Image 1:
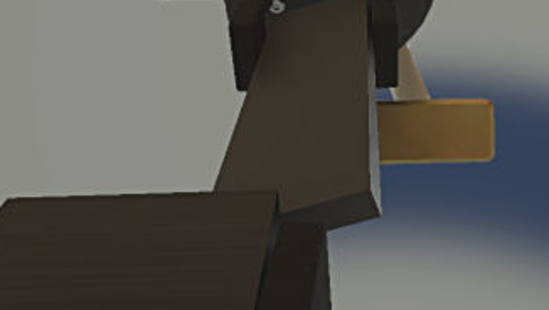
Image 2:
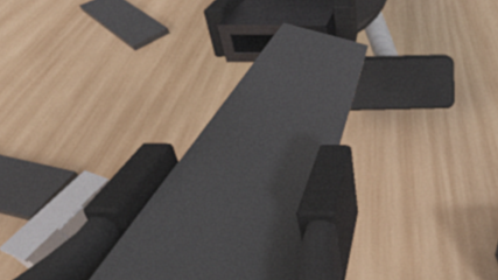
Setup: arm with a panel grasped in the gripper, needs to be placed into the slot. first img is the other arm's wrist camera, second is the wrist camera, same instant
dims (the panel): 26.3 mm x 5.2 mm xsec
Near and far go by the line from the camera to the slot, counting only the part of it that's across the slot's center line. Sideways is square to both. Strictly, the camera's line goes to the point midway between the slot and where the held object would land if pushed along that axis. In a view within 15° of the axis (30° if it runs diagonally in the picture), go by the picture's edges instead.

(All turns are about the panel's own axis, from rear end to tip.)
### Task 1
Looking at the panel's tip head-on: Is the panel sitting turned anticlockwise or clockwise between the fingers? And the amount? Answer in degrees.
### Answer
anticlockwise, 16.5 degrees

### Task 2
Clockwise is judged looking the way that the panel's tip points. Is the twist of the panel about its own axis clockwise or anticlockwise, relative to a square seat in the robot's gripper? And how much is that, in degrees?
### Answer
clockwise, 16.5 degrees

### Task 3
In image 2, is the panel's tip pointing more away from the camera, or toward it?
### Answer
away

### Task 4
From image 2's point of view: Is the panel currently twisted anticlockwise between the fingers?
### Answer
no

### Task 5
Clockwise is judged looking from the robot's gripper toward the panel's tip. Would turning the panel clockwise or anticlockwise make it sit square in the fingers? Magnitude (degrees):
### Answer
anticlockwise, 16.5 degrees
